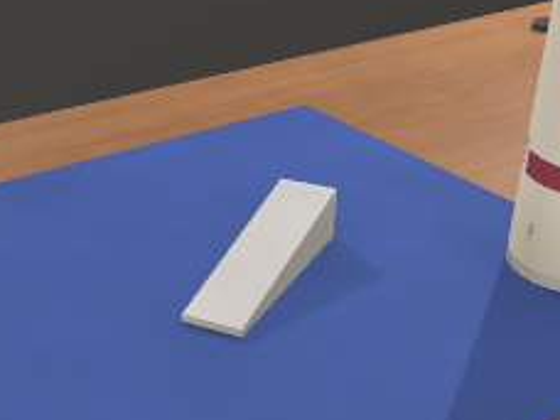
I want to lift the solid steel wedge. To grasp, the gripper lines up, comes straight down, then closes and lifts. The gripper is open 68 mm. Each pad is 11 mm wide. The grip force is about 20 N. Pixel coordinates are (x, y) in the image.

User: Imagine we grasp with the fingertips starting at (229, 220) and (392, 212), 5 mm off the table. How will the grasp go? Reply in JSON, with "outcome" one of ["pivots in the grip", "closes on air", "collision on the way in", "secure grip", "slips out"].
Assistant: {"outcome": "slips out"}
